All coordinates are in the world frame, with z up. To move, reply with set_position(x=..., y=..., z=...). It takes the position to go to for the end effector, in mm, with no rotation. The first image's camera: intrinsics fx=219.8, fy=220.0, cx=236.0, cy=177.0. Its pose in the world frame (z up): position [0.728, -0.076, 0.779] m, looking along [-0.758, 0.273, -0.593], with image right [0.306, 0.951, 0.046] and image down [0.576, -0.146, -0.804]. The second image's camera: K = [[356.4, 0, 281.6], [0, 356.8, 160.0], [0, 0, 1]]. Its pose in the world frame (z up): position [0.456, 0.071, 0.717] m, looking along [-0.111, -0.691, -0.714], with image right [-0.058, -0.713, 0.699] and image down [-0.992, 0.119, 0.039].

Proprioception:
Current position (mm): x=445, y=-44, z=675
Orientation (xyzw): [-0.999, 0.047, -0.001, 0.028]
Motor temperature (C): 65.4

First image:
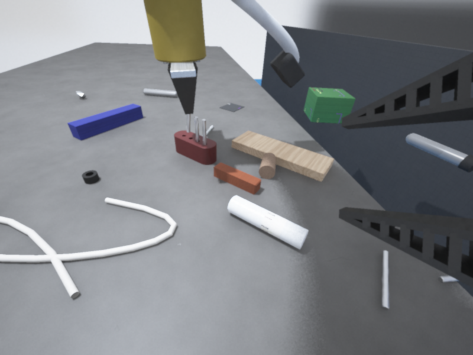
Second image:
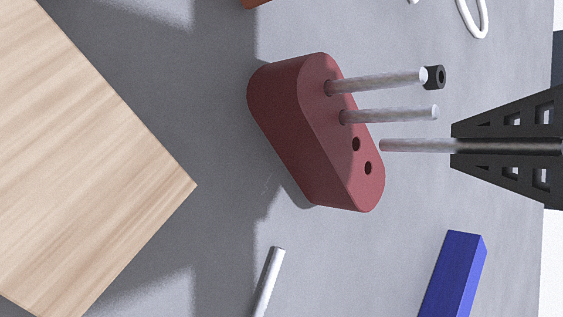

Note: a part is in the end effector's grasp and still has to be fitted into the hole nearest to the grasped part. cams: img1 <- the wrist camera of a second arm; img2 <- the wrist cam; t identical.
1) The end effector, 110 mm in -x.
set_position(x=335, y=-44, z=675)
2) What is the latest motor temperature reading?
65.4 C
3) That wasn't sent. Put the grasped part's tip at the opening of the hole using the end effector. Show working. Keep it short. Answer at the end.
Now at x=445, y=-44, z=675
Move by x=1, y=2, z=-9
x: 445 + 1 = 446
y: -44 + 2 = -42
z: 675 - 9 = 666
Answer: set_position(x=446, y=-42, z=666)
